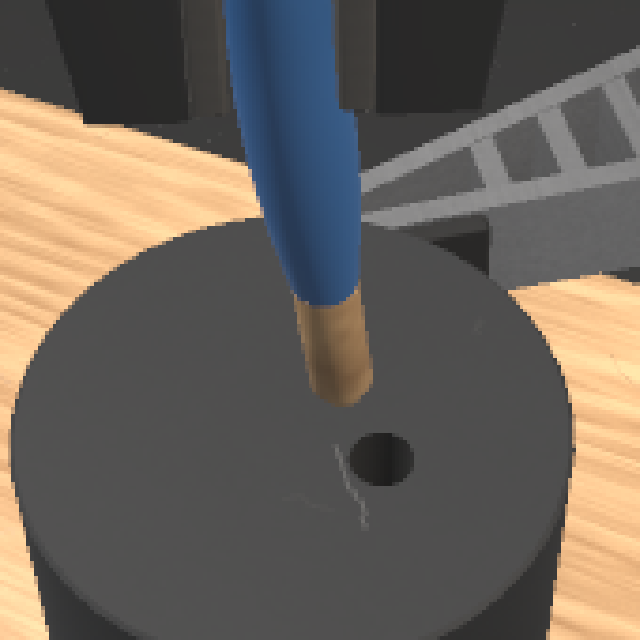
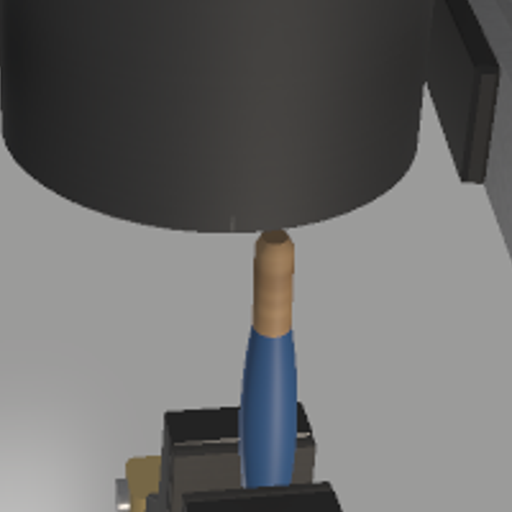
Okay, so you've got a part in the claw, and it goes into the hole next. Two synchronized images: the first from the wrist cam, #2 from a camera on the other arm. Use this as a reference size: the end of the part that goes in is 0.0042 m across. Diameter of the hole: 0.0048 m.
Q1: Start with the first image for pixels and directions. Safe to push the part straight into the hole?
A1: Not yet. Tilt the part's tail end 5.2 deg right and 3.3 deg to the far side, pivoting on its tip. Shift the part 2.7 mm right and 2.9 mm to the far side. Then guide it straight in.
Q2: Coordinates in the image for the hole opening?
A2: [381, 458]
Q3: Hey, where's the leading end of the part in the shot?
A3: [343, 389]
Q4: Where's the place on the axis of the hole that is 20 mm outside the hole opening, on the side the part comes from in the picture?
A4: [385, 277]
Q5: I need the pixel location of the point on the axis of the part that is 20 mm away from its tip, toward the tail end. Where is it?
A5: [310, 196]
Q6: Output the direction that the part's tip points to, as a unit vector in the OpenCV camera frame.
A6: [0.13, 0.64, 0.75]
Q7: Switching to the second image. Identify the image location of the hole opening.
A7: [262, 150]
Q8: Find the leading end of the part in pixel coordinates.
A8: [275, 236]
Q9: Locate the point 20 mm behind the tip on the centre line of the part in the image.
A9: [269, 379]
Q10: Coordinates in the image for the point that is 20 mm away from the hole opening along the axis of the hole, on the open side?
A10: [251, 319]
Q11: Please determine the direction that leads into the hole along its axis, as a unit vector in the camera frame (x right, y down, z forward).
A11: [0.02, -0.93, -0.36]
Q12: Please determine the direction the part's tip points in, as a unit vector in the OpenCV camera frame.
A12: [-0.02, -0.89, -0.46]
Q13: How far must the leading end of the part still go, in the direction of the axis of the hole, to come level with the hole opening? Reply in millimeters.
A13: 11.9 mm
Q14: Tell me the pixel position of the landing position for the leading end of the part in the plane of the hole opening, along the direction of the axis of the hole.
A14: [281, 134]
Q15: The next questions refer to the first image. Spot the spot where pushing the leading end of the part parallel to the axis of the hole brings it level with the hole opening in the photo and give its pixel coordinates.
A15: [343, 491]
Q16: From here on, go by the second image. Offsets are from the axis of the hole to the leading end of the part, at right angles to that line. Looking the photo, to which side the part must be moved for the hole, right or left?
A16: Left
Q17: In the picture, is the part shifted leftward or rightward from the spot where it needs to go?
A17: It's shifted rightward.
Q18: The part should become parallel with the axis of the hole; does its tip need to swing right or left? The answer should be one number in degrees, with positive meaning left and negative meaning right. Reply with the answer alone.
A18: -1.5
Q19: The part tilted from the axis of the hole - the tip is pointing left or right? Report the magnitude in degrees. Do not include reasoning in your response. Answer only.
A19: 1.5 deg left
